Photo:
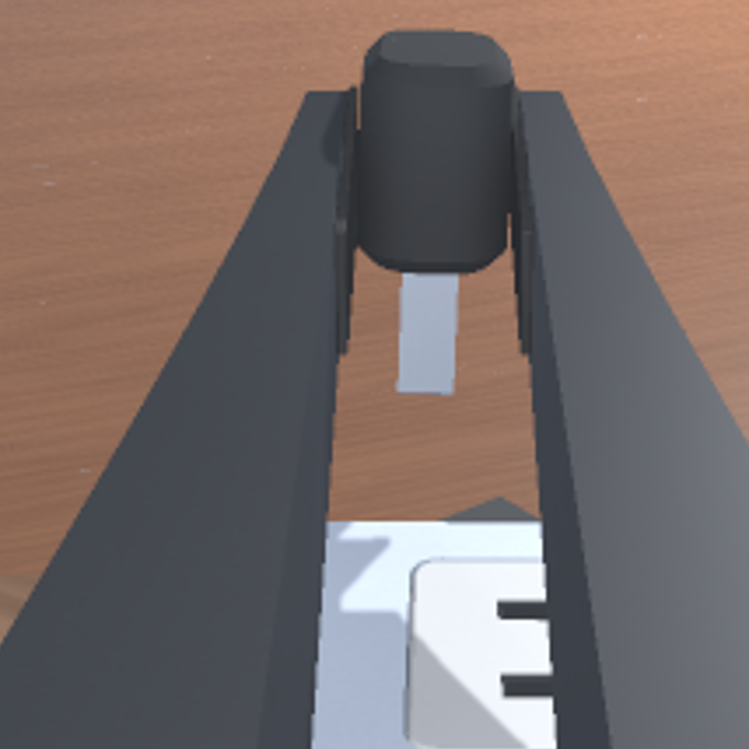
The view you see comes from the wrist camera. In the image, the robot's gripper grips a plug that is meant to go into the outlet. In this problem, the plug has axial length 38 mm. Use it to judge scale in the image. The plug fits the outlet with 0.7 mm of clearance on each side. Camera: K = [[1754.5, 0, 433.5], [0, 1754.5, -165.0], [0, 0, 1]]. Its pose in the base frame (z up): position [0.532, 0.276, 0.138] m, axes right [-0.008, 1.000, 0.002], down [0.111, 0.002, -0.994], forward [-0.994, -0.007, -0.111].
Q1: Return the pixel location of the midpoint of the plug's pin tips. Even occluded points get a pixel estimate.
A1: [425, 371]
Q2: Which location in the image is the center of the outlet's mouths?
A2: [544, 646]
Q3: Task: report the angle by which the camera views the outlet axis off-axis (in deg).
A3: 58.9°
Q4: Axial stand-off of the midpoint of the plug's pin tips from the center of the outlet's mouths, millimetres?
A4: 10.2 mm
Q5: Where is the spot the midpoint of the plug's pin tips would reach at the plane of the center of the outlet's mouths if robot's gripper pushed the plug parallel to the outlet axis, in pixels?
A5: [425, 454]
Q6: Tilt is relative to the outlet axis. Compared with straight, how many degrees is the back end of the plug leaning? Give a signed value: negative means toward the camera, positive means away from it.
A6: +2.3°
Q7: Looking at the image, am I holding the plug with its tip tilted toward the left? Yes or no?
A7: Yes
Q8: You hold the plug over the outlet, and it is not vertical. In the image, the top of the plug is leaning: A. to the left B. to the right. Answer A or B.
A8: B
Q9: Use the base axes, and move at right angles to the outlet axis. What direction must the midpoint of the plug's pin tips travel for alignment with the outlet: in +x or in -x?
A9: +x
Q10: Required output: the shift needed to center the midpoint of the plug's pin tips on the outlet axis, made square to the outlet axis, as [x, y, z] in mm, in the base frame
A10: [39.4, 11.8, 0.0]
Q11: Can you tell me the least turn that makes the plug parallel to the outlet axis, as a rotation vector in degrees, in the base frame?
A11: [2, 2, 0]
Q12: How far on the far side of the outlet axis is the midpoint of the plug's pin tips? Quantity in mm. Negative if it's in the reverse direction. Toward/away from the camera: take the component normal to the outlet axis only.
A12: 39.1
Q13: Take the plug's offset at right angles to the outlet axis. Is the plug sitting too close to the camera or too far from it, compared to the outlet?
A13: Too far
